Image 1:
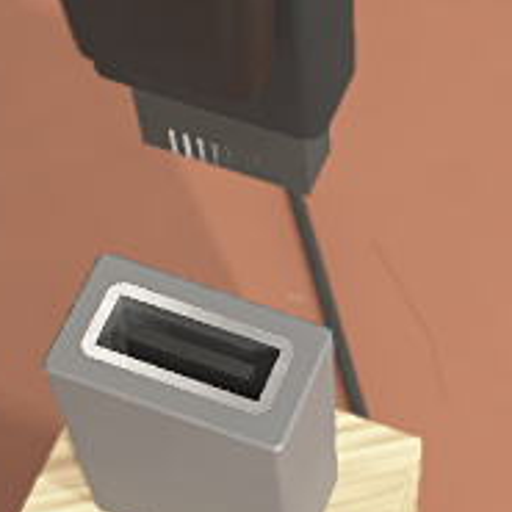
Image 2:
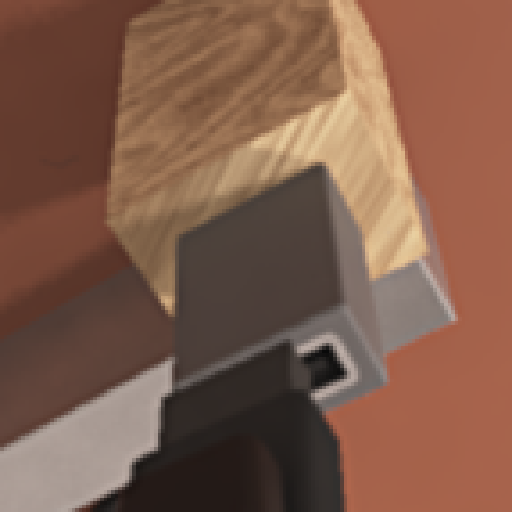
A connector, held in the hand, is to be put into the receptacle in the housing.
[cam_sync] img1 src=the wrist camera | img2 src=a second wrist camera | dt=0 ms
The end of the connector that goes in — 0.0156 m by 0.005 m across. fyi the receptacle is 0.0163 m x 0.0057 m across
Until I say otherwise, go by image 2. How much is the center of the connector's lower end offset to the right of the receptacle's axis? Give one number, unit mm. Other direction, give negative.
-5
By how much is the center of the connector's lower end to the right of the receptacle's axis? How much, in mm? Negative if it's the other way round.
-5
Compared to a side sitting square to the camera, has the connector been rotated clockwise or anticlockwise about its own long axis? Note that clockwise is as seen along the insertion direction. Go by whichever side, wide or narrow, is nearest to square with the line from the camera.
anticlockwise
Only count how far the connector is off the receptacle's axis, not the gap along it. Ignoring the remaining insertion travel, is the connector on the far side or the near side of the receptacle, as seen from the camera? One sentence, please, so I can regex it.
It is on the near side.
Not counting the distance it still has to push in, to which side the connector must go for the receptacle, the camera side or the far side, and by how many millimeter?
To the far side, 12 mm.
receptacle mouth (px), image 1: (188, 347)
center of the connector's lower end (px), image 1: (237, 148)
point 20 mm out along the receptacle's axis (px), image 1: (165, 239)
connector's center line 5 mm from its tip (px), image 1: (232, 115)
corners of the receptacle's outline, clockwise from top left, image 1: (120, 293), (282, 349), (258, 402), (93, 344)
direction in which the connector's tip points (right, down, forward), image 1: [0.00, 0.50, 0.86]
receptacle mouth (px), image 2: (280, 386)
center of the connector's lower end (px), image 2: (235, 384)
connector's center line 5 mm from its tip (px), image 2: (235, 412)
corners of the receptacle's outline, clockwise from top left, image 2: (211, 397), (329, 341), (350, 376), (233, 429)
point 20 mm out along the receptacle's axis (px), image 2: (288, 493)
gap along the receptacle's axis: 15 mm
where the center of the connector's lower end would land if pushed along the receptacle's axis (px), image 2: (232, 305)
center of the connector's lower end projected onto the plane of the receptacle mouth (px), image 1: (247, 235)
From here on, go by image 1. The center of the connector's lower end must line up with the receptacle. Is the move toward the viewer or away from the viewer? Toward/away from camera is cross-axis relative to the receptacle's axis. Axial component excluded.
toward
